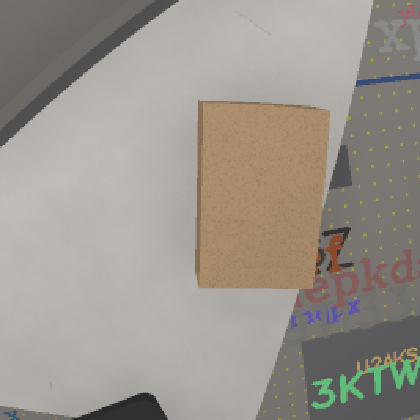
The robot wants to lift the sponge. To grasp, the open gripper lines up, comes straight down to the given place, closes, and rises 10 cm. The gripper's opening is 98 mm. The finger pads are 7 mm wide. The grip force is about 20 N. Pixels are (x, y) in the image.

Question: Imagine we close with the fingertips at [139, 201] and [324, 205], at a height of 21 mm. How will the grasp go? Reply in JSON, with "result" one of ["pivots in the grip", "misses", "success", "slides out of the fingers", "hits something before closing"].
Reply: {"result": "slides out of the fingers"}
